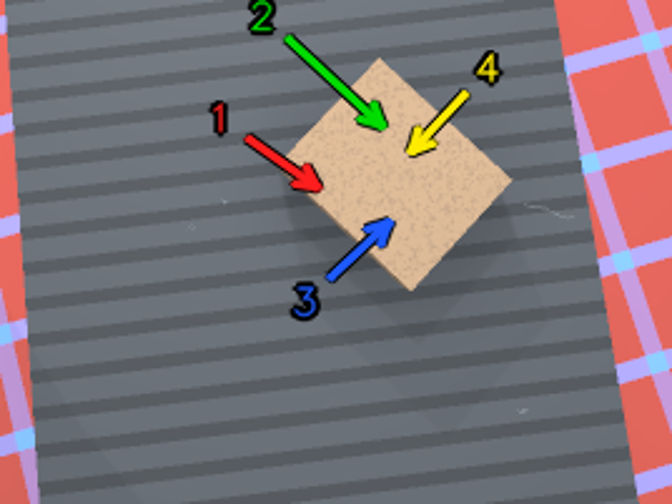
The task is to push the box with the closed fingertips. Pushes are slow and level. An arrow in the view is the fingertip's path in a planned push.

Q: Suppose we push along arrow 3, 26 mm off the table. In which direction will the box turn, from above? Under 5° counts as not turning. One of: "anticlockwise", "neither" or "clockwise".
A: anticlockwise
